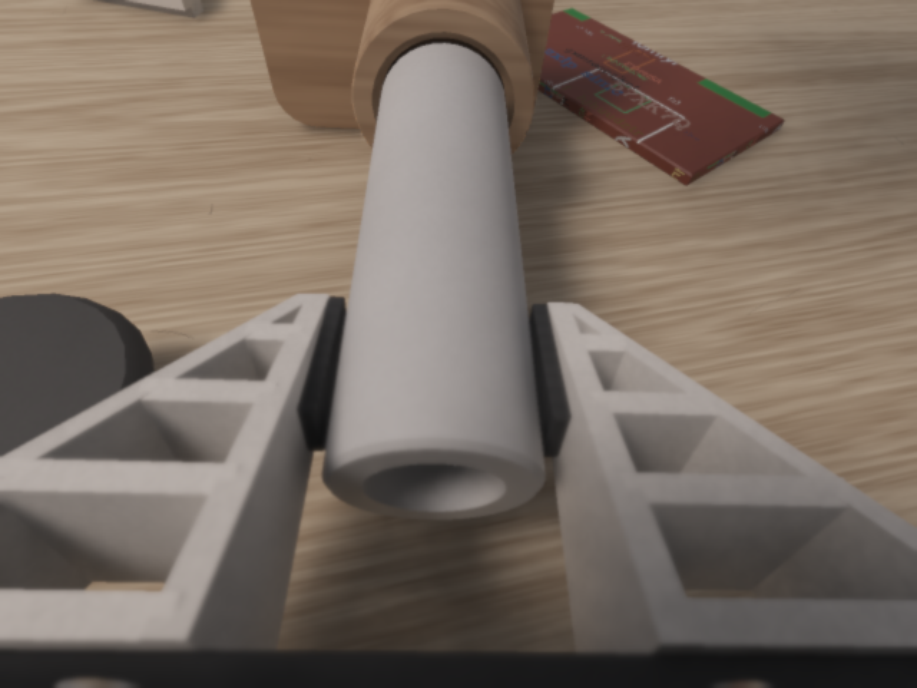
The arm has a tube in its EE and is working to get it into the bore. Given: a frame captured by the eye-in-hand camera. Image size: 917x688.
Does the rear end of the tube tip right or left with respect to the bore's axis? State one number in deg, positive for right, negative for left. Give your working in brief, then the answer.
Leading end at [443, 109]
50 mm back along its center line: [439, 266]
If it were straight, that would be at [438, 266]
The difference has a component of 1.3 px right
At about 5.7 px/mm, that's 1.3 / 5.7 = 0.2 mm
Its rear end leans asin(0.2 / 50) = 0° that way
So: 0
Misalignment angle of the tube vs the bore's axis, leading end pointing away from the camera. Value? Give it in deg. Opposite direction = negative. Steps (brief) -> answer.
Leading end at [443, 109]
50 mm back along its center line: [439, 266]
If it were straight, that would be at [438, 266]
The difference has a component of 0.0 px away from the camera
At about 3.98 px/mm, that's 0.0 / 3.98 = 0.0 mm
Its rear end leans asin(0.0 / 50) = 0° that way
So: 0
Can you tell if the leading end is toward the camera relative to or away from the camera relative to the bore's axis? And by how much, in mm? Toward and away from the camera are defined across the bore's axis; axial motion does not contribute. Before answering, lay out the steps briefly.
Leading end at [443, 109], bore at [443, 108]
Gap along the axis ≈ 0.2 mm
Pushed straight in, it lands at [443, 108]
Its miss has a component of 0.1 px away from the camera
Scale that way ≈ 4.11 px/mm
Offset = 0.1 / 4.11 = 0.0 mm
So: 0.0 mm
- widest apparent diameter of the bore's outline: 126 px
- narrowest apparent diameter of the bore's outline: 120 px
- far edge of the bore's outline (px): [441, 162]
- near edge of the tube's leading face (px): [445, 43]
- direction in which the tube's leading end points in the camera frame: [0.00, -0.82, 0.57]
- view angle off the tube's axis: 30°
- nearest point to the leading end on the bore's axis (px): [443, 109]
